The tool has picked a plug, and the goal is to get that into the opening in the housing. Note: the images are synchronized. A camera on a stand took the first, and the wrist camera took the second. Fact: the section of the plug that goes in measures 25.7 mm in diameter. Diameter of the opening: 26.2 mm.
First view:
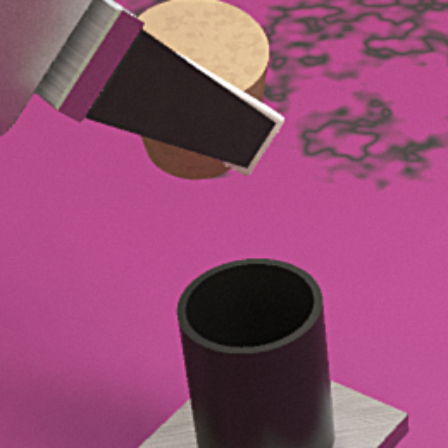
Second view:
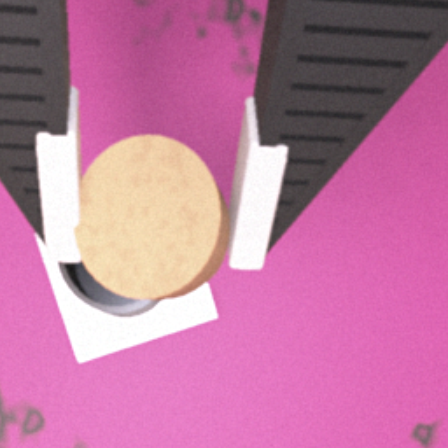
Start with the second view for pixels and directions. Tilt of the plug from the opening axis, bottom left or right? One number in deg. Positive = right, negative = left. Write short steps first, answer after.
Bottom at (181, 242)
20 mm back along its center line: (155, 225)
If it were straight, that would be at (182, 228)
The difference has a component of 27.8 px left
At about 5.44 px/mm, that's 27.8 / 5.44 = 5.1 mm
Its rear end leans asin(5.1 / 20) = 15° that way, so its bottom points right
Answer: 15

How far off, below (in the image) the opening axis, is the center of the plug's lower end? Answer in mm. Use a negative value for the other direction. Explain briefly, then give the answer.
Bottom at (181, 242), opening at (114, 251)
Gap along the axis ≈ 31.2 mm
Pushed straight in, it lands at (180, 258)
Its miss has a component of 6.8 px down in the image
Scale that way ≈ 4.24 px/mm
Offset = 6.8 / 4.24 = 1.6 mm
Answer: 1.6

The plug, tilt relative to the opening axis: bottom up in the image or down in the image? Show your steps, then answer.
Bottom at (181, 242)
20 mm back along its center line: (155, 225)
If it were straight, that would be at (182, 228)
The difference has a component of 3.3 px up in the image
At about 5.77 px/mm, that's 3.3 / 5.77 = 0.6 mm
Its rear end leans asin(0.6 / 20) = 2° that way, so its bottom points down in the image
Answer: down

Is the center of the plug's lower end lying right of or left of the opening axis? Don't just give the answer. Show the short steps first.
Bottom at (181, 242), opening at (114, 251)
Gap along the axis ≈ 31.2 mm
Pushed straight in, it lands at (180, 258)
Its miss has a component of 65.4 px right
Scale that way ≈ 4.03 px/mm
Offset = 65.4 / 4.03 = 16.2 mm
Answer: right
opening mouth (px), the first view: (249, 304)
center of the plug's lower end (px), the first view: (194, 142)
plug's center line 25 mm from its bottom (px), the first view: (196, 55)
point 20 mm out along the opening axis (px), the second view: (108, 241)
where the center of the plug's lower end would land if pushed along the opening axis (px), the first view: (211, 263)
